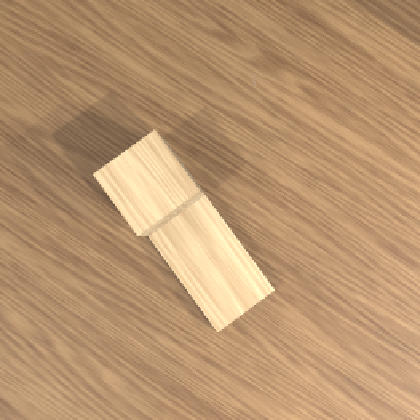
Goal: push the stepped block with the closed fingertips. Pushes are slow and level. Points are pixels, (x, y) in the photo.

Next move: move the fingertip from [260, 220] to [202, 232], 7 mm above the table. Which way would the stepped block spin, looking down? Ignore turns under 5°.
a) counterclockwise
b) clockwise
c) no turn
b
